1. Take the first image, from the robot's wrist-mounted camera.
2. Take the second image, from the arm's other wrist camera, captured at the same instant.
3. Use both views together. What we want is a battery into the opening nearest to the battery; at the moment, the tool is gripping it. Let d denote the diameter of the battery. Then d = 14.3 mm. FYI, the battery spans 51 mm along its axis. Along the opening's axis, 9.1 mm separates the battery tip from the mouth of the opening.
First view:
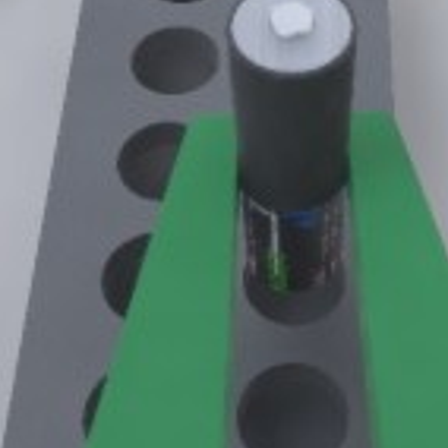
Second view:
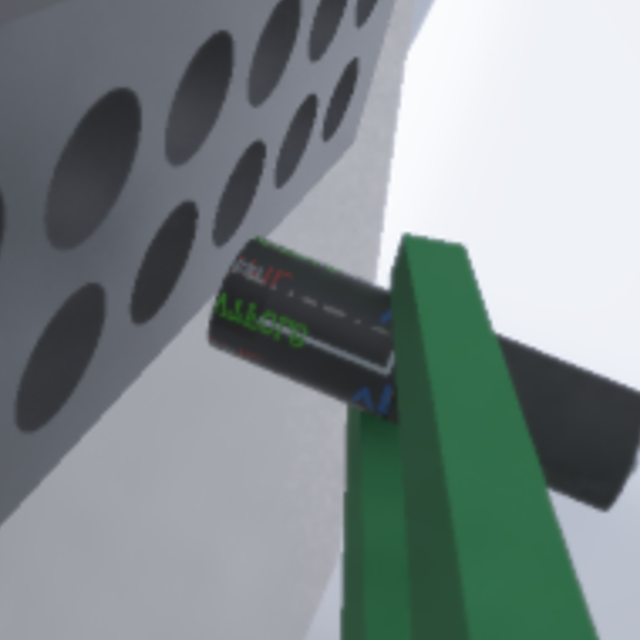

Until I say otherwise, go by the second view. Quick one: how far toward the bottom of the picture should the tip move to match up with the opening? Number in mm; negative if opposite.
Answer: 0.0
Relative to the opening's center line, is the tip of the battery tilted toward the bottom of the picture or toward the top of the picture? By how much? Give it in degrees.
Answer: 0°
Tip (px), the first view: (293, 250)
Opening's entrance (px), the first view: (294, 278)
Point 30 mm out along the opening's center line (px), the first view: (293, 174)
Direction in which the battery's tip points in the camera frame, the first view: [0.00, 0.56, 0.83]
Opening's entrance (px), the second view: (165, 262)
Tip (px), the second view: (233, 290)
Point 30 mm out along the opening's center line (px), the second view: (392, 356)
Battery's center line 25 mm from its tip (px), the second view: (425, 369)
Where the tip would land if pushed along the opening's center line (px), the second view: (165, 262)
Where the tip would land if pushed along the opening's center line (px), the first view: (294, 278)
